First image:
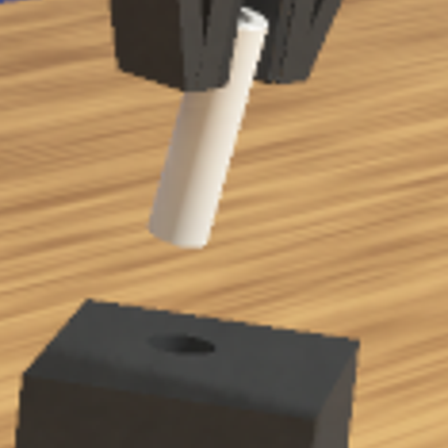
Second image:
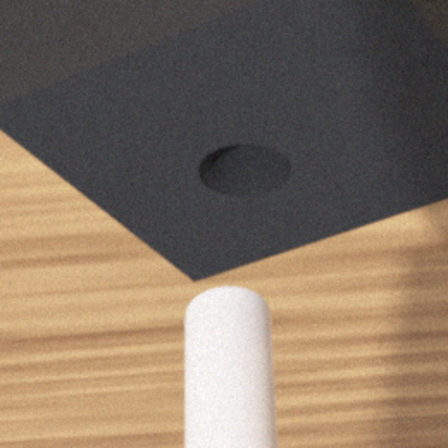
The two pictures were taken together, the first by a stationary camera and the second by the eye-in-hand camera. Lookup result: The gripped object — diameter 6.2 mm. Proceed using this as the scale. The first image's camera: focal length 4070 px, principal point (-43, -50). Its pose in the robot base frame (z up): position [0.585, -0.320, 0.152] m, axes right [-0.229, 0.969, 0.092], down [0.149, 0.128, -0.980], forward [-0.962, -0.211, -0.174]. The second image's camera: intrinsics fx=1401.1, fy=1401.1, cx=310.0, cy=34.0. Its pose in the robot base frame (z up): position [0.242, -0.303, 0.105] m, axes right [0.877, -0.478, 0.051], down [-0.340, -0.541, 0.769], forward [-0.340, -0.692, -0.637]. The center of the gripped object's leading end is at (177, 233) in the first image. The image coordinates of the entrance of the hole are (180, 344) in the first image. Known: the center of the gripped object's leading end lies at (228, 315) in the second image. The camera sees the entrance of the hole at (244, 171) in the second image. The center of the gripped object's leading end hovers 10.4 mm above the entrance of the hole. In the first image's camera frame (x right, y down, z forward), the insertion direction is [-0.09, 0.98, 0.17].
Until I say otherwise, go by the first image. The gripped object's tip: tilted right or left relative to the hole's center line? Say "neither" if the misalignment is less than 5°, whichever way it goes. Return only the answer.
left
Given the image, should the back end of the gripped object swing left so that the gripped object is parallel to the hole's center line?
yes
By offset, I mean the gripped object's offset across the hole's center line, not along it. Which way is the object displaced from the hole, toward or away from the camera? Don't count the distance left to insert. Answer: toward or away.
away
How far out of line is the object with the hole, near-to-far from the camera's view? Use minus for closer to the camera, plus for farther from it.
+3.1 mm
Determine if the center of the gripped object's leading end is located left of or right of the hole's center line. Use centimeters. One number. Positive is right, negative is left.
-0.15
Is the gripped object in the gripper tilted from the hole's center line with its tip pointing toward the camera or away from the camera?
away
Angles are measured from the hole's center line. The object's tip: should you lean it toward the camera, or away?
toward
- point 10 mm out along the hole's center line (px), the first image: (190, 246)
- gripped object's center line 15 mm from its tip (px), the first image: (215, 96)
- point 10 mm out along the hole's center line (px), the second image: (247, 288)
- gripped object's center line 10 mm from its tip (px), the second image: (231, 431)
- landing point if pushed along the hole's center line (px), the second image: (226, 194)
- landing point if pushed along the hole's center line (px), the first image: (166, 334)
